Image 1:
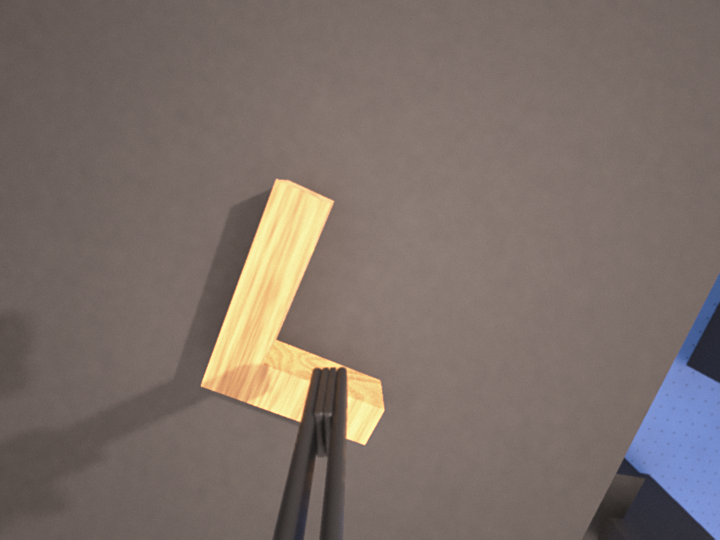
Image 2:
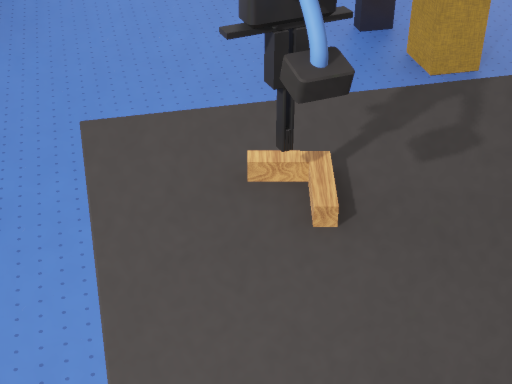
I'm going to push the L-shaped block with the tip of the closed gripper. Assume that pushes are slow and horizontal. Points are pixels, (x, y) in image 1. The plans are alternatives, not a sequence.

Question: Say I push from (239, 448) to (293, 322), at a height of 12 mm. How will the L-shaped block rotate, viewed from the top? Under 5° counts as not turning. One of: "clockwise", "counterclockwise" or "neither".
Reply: neither

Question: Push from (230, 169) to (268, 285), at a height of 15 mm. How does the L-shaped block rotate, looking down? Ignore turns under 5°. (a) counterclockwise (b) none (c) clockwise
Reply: c

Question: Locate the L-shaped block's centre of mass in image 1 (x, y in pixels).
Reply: (288, 332)

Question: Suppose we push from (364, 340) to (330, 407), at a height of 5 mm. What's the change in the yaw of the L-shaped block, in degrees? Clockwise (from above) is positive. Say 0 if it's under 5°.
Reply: 27

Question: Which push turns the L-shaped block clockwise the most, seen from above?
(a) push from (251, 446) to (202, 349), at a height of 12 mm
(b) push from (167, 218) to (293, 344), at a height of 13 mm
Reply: (a)

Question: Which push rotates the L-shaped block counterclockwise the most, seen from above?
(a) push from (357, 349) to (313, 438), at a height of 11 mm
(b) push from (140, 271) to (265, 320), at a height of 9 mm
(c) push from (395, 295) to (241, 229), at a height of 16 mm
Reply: (c)
